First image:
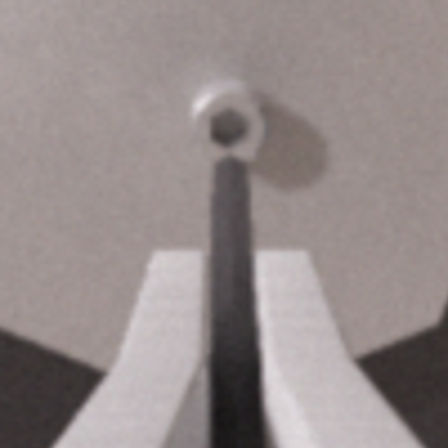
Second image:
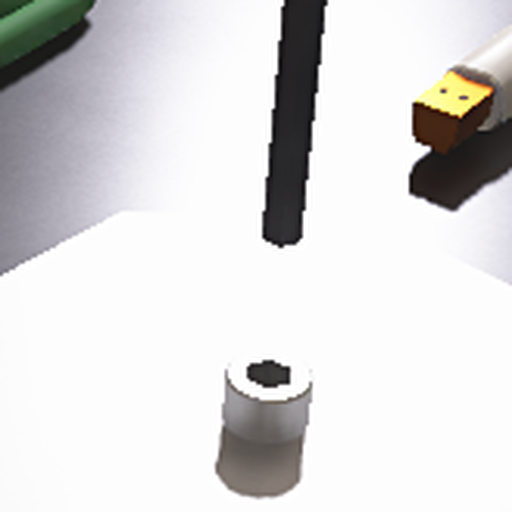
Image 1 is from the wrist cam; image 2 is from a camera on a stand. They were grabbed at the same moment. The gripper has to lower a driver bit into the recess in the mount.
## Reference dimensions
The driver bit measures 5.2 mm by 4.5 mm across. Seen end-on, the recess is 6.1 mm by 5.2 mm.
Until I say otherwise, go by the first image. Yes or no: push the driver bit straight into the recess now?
Yes. It's lined up and straight, so guide it straight in.
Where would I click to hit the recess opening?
(229,128)
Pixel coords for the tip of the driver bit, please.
(230,173)
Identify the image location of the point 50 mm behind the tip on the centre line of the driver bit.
(234,340)
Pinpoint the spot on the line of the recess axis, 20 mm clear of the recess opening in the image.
(230,174)
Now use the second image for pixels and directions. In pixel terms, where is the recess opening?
(269,373)
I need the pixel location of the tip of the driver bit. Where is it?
(281,237)
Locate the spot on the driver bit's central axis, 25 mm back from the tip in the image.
(301,32)
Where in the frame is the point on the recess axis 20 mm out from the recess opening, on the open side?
(284,229)
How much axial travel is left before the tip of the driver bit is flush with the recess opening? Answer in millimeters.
19.0 mm
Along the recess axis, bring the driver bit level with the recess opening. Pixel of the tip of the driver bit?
(267,374)
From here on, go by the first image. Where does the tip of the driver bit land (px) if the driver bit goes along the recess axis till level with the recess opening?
(229,130)
